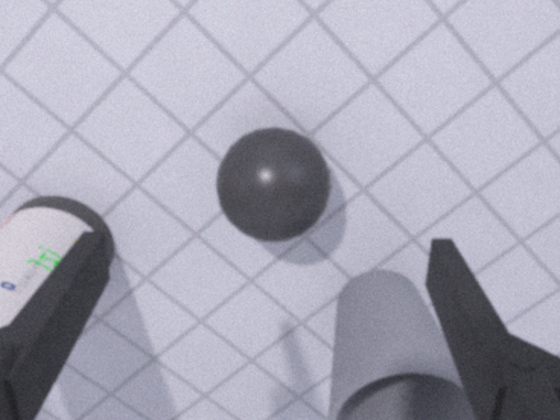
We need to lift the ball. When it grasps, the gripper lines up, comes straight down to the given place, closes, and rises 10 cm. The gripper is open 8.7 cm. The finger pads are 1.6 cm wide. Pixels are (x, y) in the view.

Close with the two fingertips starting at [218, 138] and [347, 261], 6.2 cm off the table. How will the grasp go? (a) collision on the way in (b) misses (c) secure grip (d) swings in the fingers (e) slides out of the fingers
b
